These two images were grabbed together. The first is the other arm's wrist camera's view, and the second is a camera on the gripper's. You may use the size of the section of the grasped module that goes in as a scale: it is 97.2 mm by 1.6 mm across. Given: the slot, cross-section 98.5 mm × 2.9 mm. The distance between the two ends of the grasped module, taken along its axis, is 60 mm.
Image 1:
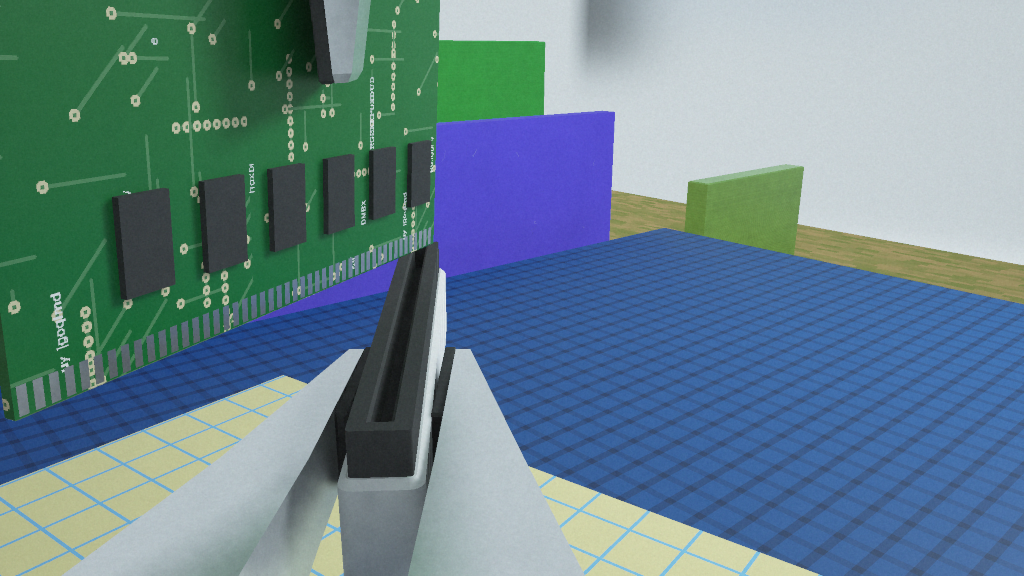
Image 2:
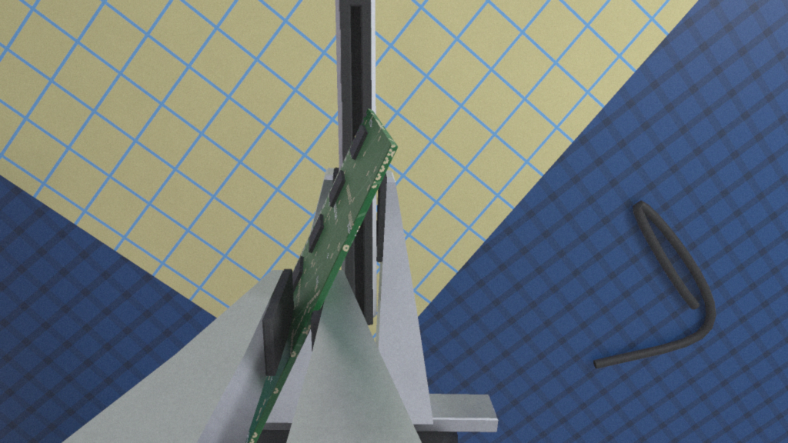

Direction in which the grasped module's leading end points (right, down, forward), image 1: [-0.05, 0.96, 0.29]
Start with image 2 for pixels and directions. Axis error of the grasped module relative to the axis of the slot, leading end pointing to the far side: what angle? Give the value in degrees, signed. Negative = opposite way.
0
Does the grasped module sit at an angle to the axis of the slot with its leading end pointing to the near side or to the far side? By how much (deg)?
0°
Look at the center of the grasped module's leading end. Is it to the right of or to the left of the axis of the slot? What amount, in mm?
13.6 mm left
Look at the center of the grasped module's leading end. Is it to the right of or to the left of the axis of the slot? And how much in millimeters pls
13.6 mm left
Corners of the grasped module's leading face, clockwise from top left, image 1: (25, 410), (421, 245), (427, 246), (36, 413)
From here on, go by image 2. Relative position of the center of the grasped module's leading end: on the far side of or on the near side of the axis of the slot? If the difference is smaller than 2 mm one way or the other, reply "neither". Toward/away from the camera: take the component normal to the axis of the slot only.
Far side
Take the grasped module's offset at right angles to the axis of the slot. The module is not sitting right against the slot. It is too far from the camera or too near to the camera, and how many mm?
Too far from the camera, by 25.3 mm.
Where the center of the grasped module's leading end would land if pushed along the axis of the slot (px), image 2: (305, 244)
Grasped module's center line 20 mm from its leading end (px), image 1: (285, 180)
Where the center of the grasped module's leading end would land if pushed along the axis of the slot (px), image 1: (293, 352)
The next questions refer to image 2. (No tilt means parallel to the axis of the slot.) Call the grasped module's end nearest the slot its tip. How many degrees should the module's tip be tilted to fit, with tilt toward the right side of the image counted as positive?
3°
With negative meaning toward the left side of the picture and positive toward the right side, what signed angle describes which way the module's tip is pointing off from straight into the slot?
-3°
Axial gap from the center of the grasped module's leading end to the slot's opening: 8.6 mm
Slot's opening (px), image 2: (357, 173)
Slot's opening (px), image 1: (406, 306)
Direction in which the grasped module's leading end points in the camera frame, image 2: [-0.12, -0.29, 0.95]
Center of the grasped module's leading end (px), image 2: (303, 253)
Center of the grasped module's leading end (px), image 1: (289, 303)
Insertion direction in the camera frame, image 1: [0.00, 0.96, 0.29]
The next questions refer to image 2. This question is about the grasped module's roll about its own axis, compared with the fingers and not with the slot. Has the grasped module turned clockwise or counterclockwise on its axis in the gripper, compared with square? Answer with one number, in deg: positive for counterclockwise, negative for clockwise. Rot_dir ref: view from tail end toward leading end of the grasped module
-26
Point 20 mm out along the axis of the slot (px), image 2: (358, 188)
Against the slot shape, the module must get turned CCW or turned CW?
CCW
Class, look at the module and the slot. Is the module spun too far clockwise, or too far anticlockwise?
clockwise
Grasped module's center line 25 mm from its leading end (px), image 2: (301, 285)
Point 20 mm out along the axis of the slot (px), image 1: (402, 204)
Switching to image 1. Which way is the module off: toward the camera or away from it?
Toward the camera, 20.4 mm.
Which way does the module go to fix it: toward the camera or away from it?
Away from the camera, 20.4 mm.
